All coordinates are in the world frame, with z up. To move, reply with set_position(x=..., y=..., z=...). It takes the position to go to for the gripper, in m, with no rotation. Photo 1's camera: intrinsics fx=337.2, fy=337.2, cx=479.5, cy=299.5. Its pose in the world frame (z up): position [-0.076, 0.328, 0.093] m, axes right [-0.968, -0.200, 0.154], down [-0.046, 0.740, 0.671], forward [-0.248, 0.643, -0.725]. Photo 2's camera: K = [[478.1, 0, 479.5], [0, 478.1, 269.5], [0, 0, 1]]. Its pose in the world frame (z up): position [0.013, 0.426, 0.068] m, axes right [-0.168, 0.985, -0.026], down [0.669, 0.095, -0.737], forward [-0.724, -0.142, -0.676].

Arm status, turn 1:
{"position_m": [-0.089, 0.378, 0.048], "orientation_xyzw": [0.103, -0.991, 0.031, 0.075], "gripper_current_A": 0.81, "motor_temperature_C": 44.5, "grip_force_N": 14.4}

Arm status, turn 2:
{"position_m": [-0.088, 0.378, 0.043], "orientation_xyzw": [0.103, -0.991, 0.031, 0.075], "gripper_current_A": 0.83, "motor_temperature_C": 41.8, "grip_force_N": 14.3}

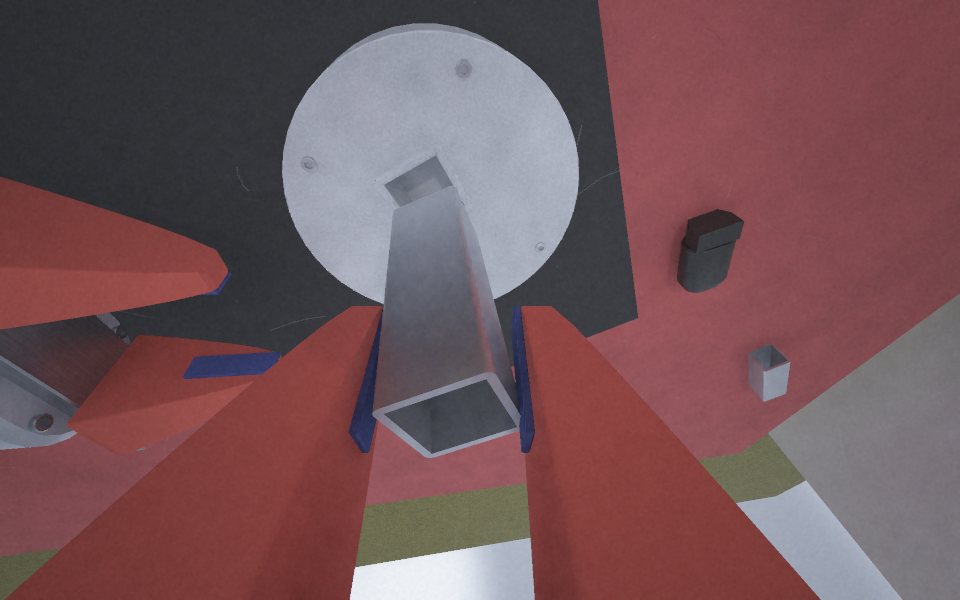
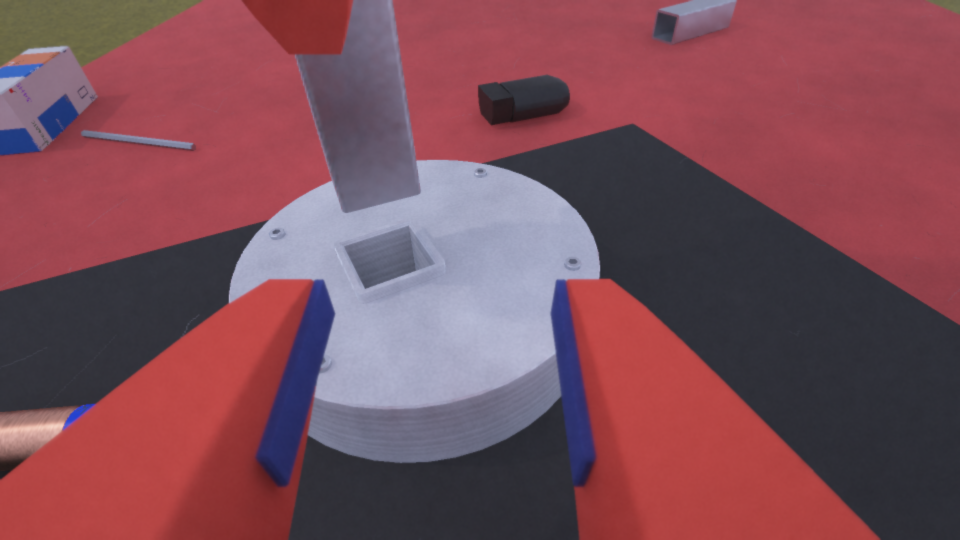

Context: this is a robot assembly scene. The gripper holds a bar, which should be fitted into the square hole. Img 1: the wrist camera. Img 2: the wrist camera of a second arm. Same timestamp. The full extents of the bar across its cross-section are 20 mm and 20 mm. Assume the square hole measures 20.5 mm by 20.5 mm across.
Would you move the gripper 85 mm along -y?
set_position(x=-0.088, y=0.293, z=0.043)

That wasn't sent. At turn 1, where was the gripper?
[-0.089, 0.378, 0.048]
